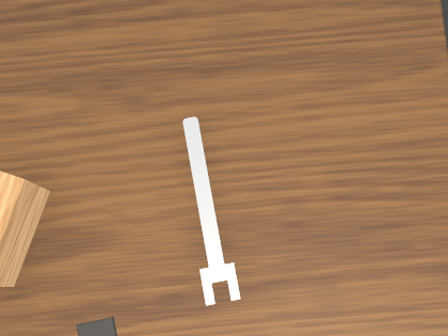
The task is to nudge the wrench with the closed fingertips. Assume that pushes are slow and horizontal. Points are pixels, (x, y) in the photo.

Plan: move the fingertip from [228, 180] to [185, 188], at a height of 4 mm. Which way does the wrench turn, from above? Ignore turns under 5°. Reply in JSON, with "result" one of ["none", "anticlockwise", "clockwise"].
{"result": "anticlockwise"}
